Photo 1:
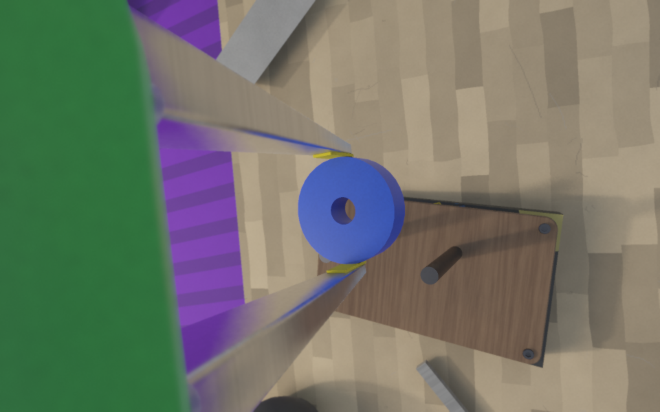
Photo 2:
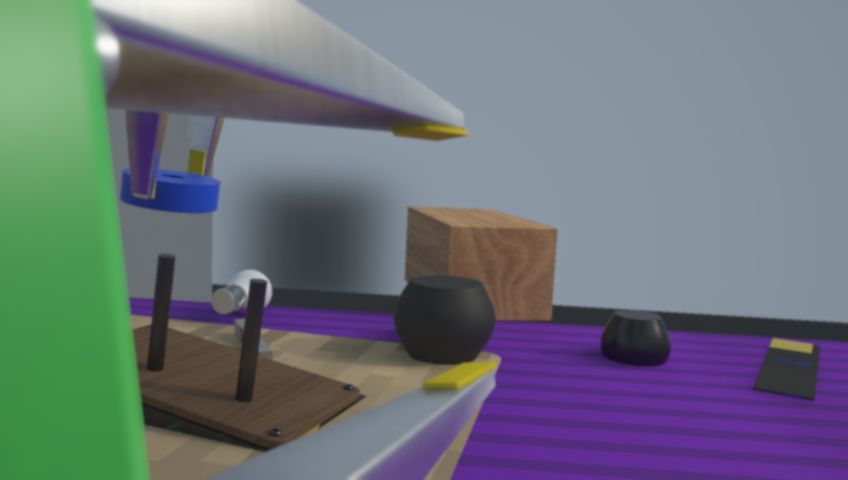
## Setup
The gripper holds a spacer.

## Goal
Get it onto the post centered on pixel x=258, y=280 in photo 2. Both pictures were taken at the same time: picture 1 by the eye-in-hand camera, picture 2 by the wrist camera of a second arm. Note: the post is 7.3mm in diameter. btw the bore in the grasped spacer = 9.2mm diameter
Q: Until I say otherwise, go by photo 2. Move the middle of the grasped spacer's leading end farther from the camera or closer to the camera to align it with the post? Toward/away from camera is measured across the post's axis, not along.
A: farther

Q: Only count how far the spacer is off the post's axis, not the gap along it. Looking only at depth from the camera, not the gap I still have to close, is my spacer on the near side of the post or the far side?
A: It's on the near side.

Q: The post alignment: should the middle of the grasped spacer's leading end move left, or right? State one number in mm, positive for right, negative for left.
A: 37.5

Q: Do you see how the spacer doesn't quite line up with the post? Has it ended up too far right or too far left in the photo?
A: It's ended up too far left.
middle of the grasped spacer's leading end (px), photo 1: (356, 208)
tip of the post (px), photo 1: (325, 255)
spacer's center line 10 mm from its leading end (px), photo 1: (344, 210)
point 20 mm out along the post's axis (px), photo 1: (302, 263)
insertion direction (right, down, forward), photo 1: [0.48, -0.06, 0.88]
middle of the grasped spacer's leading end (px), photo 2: (169, 204)
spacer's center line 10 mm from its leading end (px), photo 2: (172, 178)
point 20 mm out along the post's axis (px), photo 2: (264, 233)
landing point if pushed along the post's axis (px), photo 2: (162, 275)
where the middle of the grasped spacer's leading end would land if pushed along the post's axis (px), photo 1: (385, 203)
